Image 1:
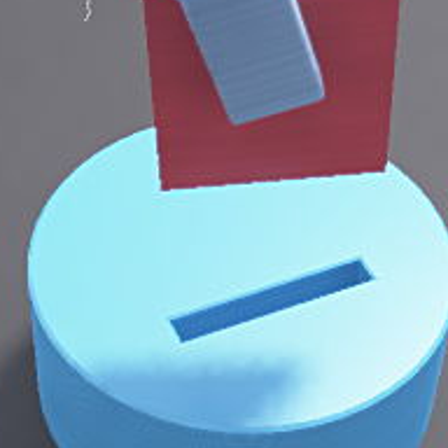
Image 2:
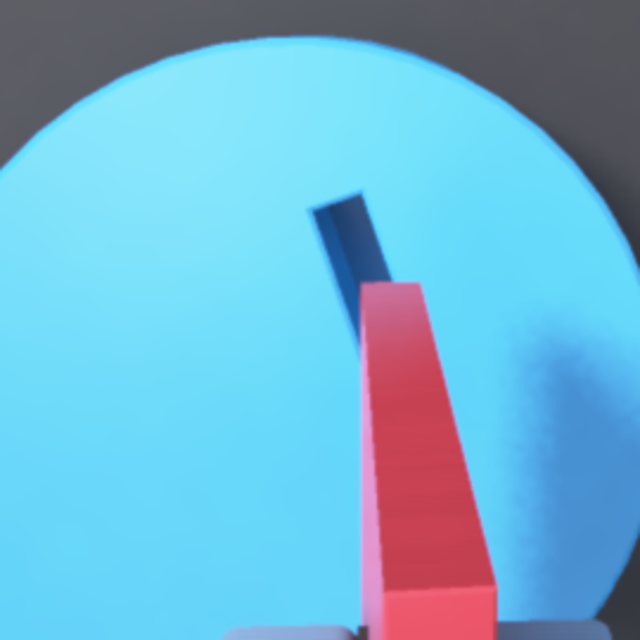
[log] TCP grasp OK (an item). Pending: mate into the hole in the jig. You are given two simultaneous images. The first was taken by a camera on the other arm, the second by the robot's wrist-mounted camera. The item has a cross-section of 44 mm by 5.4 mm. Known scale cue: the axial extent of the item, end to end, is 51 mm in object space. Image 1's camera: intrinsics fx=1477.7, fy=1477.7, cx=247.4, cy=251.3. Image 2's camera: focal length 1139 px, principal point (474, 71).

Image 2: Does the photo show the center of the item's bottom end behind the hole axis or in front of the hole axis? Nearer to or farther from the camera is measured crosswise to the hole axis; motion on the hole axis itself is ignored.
Behind

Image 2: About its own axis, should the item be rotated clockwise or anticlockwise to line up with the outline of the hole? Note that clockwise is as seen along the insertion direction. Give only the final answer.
Anticlockwise

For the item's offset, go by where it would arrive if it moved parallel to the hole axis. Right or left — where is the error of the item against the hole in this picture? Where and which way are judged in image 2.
Left

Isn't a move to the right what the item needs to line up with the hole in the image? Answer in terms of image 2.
Yes

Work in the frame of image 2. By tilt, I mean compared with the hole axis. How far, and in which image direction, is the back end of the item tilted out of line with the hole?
3° to the right

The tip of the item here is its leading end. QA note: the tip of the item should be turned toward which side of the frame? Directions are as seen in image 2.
Right

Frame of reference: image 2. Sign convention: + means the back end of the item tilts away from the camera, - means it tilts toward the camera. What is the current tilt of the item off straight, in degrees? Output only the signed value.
+4
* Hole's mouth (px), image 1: (273, 298)
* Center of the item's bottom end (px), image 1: (272, 172)
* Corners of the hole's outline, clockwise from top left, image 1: (169, 319), (359, 257), (374, 278), (181, 341)
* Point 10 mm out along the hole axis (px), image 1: (276, 266)
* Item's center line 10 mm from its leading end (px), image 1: (272, 136)
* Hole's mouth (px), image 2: (396, 372)
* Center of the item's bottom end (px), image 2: (390, 512)
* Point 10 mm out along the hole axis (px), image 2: (397, 398)
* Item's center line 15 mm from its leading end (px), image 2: (398, 602)
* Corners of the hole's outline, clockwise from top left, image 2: (311, 211), (362, 193), (480, 530), (430, 548)
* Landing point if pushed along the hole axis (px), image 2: (390, 390)
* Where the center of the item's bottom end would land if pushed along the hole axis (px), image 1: (262, 296)

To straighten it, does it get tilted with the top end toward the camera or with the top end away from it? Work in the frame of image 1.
Top away

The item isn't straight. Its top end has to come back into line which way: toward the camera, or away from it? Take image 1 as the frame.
away

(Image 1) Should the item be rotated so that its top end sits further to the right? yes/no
yes

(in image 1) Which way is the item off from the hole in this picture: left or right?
left
